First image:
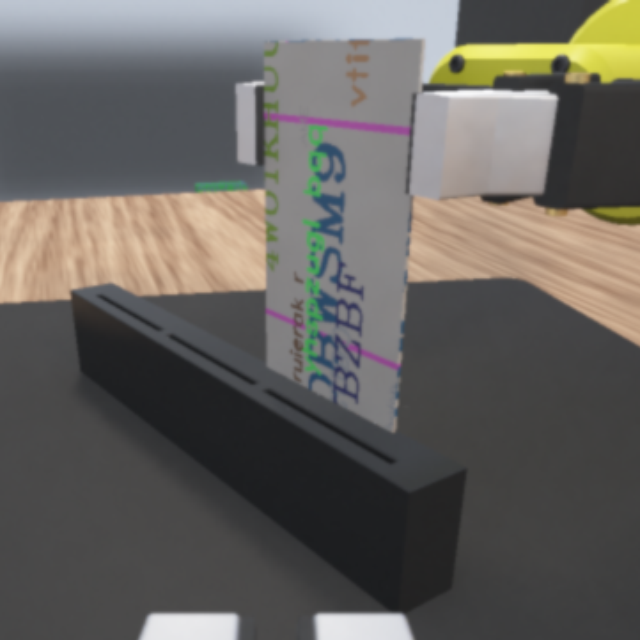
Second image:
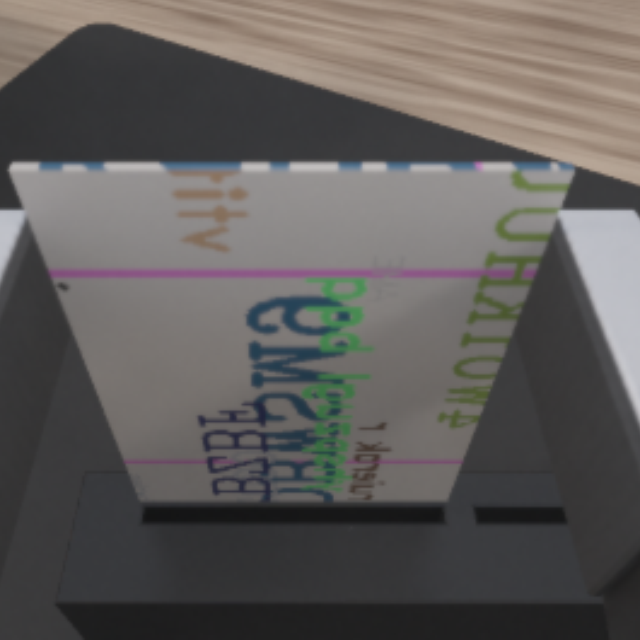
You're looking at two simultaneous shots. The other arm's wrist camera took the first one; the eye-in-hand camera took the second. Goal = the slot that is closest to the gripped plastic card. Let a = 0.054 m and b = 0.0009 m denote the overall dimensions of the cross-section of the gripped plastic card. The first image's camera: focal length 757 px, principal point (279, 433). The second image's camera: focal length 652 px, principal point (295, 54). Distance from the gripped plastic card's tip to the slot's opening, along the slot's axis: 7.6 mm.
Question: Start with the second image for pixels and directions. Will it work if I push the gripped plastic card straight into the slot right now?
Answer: Yes. It's lined up and straight, so guide it straight in.
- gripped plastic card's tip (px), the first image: (325, 396)
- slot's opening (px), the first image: (324, 422)
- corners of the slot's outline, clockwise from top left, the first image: (263, 390), (269, 388), (397, 460), (390, 463)
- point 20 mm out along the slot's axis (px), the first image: (326, 354)
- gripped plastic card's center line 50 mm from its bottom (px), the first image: (330, 207)
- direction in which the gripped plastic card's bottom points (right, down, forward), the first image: [0.00, 0.89, 0.45]
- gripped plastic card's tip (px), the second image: (293, 498)
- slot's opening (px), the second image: (293, 514)
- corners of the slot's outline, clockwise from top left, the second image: (143, 506), (443, 506), (445, 522), (141, 522)
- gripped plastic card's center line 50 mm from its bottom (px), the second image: (292, 355)
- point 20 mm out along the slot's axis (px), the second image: (292, 470)
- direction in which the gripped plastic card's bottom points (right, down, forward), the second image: [0.00, 0.79, 0.61]
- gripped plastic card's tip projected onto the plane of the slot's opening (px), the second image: (293, 514)
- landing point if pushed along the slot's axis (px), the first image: (324, 422)
